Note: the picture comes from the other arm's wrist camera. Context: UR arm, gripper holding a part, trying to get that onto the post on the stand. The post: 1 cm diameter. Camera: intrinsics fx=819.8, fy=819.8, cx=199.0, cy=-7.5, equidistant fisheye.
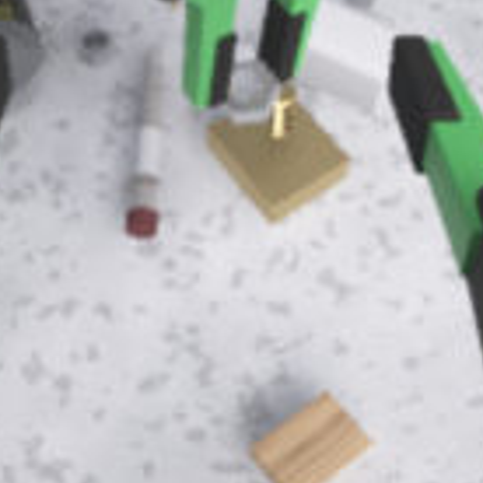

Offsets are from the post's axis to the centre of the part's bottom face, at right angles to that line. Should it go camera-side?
No.
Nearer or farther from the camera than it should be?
nearer
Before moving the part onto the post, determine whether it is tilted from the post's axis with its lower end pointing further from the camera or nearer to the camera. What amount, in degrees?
Hard to tell from this view: probably between 4.0° nearer and 27.0° further. I'd look again from closer, or from another side.
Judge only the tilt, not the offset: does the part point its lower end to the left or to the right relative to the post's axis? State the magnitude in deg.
Hard to tell from this view: probably between 14.0° left and 16.0° right. A closer look or another angle would help.
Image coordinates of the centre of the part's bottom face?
(248, 98)
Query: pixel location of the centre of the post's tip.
(284, 91)
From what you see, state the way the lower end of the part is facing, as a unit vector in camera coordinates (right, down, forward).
[0.12, 0.54, 0.84]
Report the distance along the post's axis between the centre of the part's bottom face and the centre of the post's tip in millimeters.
52 mm
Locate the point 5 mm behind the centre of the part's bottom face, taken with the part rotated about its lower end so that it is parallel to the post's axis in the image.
(249, 88)
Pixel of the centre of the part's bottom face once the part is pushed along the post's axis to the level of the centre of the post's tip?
(242, 185)
